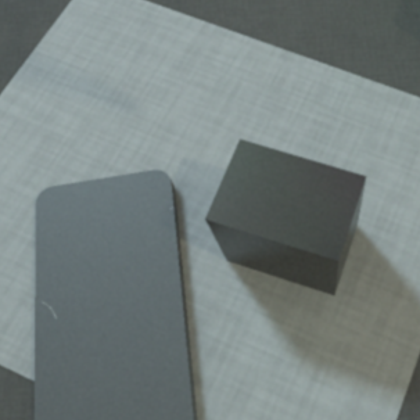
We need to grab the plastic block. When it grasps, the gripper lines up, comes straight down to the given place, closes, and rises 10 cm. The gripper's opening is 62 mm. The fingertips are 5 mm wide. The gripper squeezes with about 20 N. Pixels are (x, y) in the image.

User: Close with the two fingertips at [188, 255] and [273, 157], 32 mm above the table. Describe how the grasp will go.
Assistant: It slips out as the fingers close.
